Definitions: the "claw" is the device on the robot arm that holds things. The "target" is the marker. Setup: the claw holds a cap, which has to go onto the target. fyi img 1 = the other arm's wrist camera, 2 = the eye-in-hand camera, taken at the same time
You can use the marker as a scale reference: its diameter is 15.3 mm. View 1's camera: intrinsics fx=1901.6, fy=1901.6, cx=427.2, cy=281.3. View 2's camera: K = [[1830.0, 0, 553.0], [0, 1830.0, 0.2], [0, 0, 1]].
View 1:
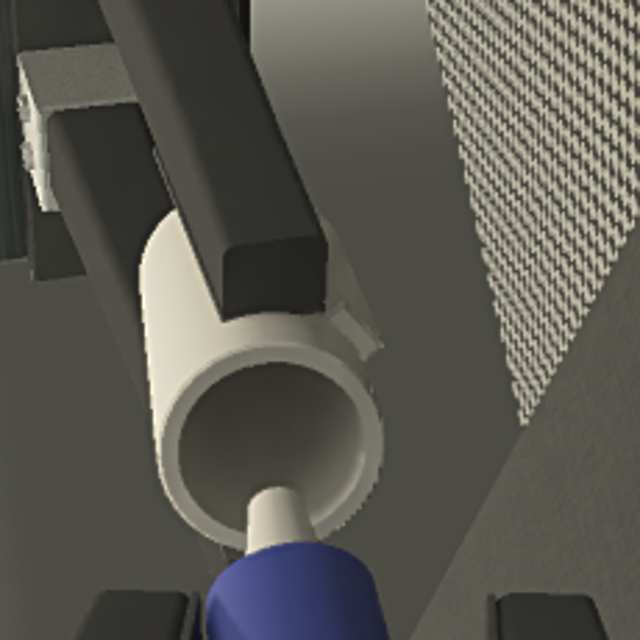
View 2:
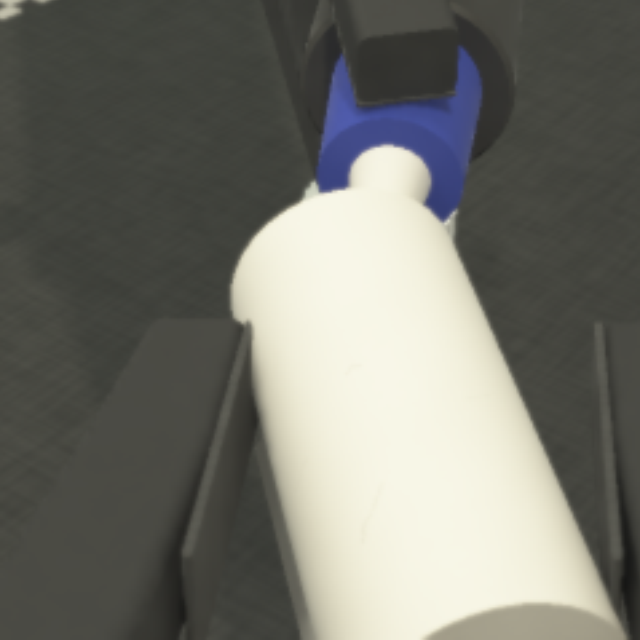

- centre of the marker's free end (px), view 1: (276, 507)
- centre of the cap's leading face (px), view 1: (272, 450)
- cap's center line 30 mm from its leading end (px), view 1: (244, 331)
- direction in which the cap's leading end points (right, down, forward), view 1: [0.17, 0.32, -0.93]
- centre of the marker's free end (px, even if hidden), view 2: (377, 249)
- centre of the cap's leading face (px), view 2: (344, 281)
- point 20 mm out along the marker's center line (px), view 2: (349, 399)
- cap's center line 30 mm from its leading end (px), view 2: (429, 526)
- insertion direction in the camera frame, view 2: [0.03, -0.47, 0.88]
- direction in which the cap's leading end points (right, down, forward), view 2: [-0.30, -0.47, 0.83]
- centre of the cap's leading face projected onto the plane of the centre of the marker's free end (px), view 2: (351, 250)
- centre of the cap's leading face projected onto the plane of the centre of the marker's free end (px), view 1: (278, 487)

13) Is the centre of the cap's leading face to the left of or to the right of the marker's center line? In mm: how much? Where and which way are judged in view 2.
left, 2.3 mm

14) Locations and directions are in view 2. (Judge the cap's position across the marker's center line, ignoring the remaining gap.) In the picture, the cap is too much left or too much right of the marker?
Too much left

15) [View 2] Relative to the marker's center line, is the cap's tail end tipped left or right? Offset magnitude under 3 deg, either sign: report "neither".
right

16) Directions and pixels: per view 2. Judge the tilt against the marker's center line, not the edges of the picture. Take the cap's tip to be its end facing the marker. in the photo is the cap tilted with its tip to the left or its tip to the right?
left

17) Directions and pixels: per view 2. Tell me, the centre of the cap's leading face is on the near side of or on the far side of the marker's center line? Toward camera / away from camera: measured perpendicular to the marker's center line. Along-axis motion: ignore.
far side

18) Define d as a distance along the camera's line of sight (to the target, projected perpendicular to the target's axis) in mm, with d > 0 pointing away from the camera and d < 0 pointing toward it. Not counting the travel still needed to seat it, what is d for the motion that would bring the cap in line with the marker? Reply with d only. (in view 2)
-0.6

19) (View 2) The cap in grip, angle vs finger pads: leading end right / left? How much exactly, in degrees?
left, 17 deg

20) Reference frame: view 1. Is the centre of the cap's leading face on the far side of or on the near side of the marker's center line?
near side

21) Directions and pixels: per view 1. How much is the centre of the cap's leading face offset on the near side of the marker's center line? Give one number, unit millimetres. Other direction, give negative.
2.3
